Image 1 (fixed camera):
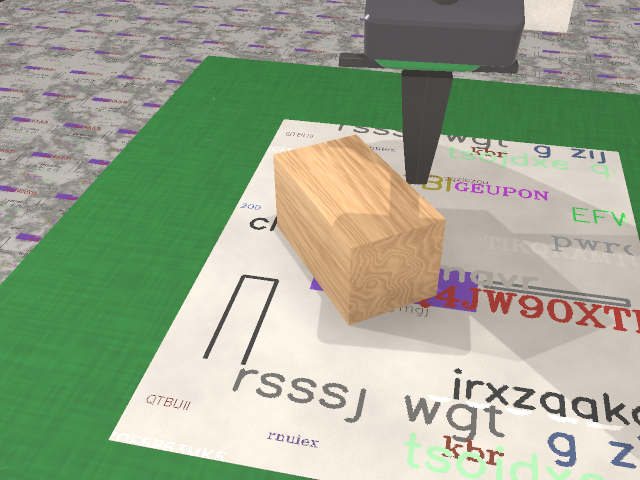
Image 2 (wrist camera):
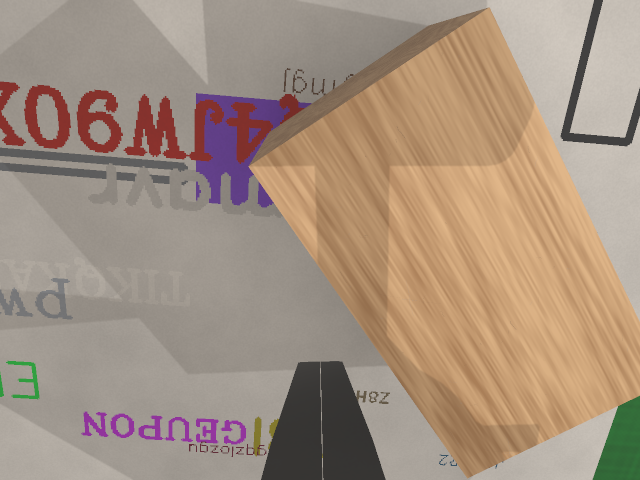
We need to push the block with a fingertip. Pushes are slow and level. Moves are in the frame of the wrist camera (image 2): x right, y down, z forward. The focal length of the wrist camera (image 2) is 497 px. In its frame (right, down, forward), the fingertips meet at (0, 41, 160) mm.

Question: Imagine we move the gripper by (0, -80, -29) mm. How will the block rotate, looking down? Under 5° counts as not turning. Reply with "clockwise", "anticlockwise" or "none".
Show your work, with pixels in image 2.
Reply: The push goes from (320, 366) to (320, 93).
In image 2, it goes mostly up.
The center of mass is at (447, 243). Projected to the push's height, it's at (455, 254).
The push's line passes left of the center of mass.
Pushing up, left of the center of mass, turns it clockwise.
Answer: clockwise

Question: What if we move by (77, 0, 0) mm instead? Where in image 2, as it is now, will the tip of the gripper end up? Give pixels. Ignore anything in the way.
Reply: (560, 366)

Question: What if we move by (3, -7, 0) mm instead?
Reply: (329, 344)
